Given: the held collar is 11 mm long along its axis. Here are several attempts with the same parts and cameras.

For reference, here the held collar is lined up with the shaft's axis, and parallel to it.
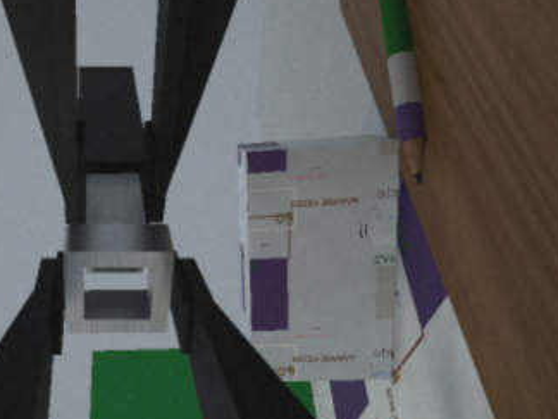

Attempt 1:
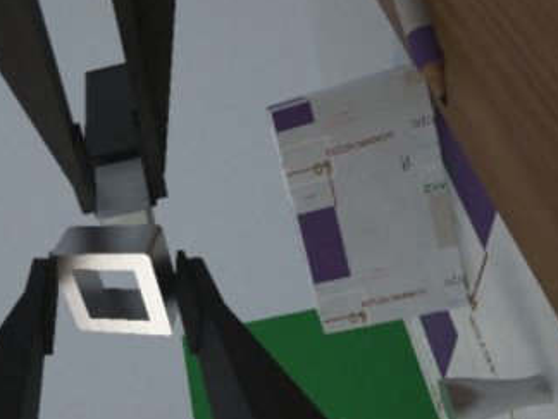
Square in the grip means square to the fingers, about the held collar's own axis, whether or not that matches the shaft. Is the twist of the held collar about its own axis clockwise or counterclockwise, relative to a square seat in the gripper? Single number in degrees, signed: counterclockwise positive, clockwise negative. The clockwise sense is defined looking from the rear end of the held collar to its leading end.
17

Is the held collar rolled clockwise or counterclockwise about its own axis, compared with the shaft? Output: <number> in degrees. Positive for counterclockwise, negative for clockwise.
2

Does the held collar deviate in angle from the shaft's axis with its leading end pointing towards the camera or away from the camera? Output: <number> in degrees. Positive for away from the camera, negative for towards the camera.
-3

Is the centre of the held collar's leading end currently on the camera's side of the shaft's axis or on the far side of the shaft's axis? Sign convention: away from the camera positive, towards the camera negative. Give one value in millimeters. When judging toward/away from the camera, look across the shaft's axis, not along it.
-6.3
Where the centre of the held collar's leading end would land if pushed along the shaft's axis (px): (120, 213)

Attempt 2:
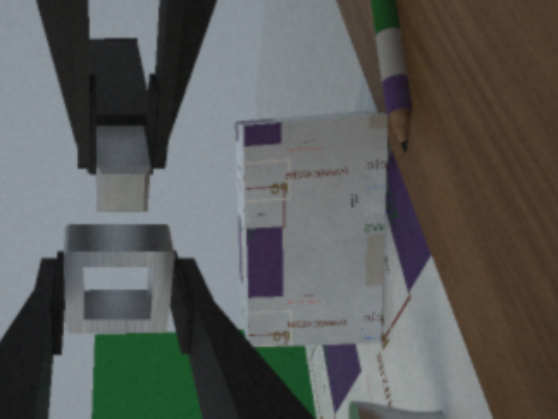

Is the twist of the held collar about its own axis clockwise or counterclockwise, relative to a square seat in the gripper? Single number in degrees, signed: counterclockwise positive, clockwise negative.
0

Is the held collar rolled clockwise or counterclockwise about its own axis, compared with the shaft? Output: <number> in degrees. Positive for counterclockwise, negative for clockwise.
0

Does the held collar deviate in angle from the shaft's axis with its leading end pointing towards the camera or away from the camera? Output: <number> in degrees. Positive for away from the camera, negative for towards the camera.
0

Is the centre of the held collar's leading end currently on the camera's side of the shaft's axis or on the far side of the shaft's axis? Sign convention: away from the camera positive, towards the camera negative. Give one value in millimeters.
3.0
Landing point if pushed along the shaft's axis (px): (112, 203)

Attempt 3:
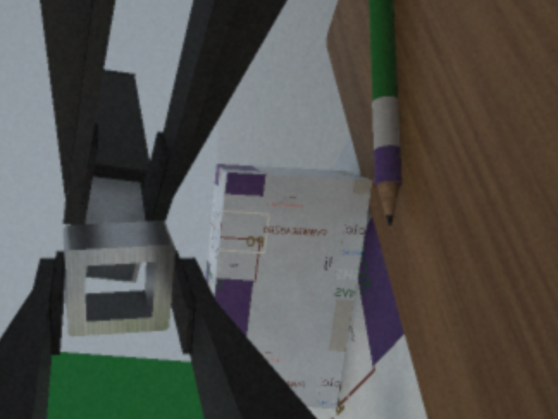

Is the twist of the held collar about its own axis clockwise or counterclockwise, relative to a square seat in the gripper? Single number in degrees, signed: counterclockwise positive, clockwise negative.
0

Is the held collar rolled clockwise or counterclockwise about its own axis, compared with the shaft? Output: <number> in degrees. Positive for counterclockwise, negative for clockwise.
8

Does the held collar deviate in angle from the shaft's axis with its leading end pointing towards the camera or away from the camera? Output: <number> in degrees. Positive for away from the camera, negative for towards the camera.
3

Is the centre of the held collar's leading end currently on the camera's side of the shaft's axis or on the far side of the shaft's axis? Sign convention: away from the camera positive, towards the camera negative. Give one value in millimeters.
0.1
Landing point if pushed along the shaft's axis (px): (113, 260)

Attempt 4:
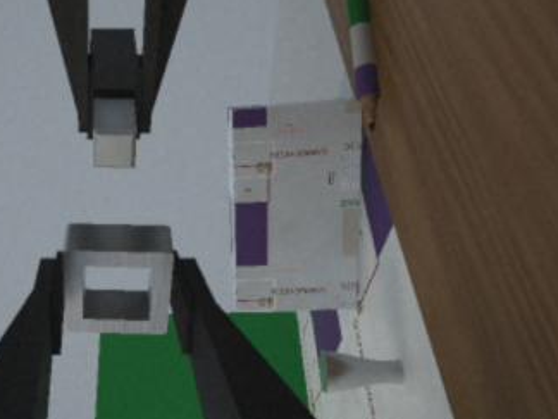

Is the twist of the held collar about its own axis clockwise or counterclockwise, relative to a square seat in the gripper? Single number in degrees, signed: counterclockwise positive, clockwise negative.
0

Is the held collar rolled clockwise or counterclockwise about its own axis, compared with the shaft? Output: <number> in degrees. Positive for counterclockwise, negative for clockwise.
0

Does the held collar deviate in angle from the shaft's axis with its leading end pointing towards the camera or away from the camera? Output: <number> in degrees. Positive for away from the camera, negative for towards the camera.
0

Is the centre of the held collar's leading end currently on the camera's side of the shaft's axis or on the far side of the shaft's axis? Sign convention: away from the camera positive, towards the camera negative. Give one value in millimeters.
-4.8
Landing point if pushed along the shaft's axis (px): (114, 137)
